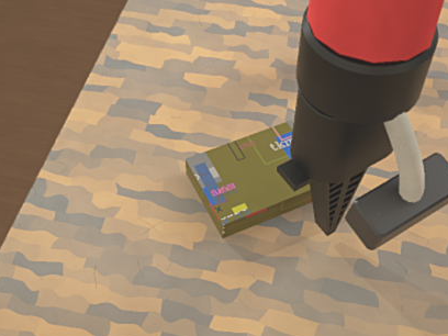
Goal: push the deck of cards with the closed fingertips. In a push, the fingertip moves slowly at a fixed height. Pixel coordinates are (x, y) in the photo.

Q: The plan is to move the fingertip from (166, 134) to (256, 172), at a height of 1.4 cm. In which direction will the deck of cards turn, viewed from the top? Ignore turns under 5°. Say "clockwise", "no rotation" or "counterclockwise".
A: counterclockwise
